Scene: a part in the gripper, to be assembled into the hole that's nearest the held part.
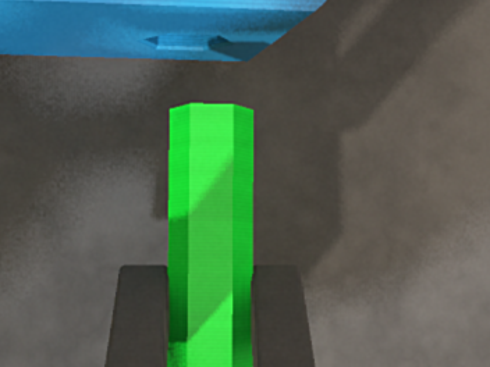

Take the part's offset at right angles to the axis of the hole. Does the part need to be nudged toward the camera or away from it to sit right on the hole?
Away from it
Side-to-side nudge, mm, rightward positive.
-4.5 mm
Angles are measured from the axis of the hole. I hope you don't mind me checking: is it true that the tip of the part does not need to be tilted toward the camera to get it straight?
No
